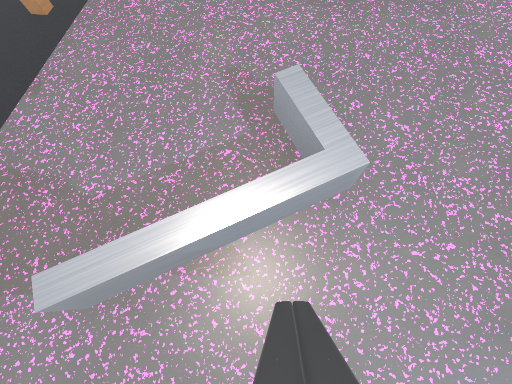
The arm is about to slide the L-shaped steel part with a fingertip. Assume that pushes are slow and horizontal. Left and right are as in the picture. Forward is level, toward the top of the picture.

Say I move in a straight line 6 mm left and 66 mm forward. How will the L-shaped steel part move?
It slides, and turns counterclockwise by about 10° (seen from above).
